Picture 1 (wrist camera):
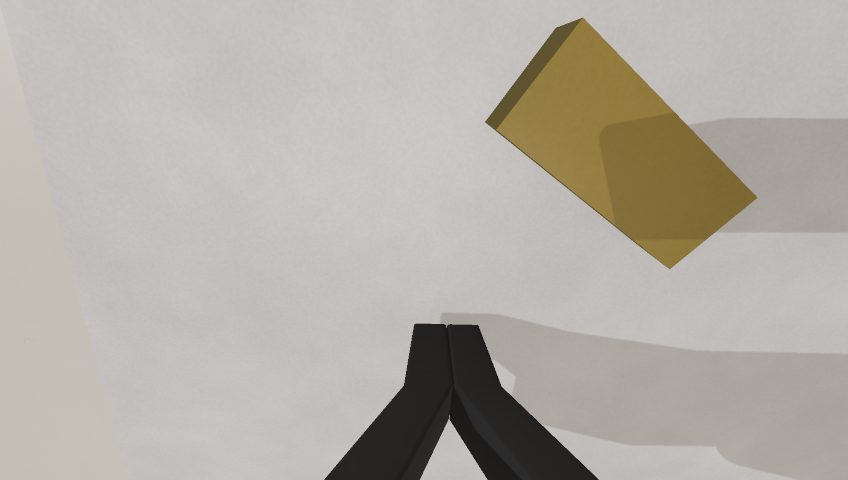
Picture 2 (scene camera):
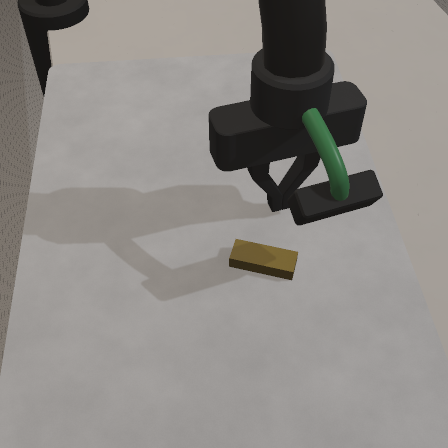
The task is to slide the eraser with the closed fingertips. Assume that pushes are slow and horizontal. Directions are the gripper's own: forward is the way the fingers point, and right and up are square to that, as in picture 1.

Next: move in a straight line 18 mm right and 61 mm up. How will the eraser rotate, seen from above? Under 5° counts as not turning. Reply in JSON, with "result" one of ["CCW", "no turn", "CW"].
{"result": "CW"}

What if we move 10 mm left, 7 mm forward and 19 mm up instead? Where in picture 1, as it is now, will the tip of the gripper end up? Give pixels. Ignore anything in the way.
[411, 271]

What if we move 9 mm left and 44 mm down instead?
[410, 435]

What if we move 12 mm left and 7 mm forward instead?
[403, 325]
